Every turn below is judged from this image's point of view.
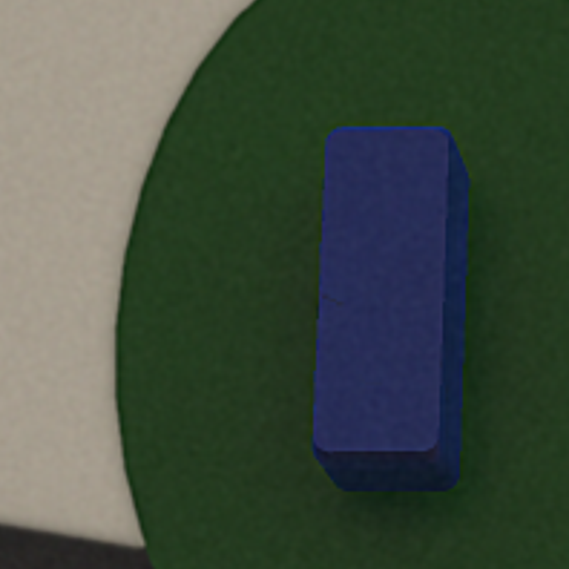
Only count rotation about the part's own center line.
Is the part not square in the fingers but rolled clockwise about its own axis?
no
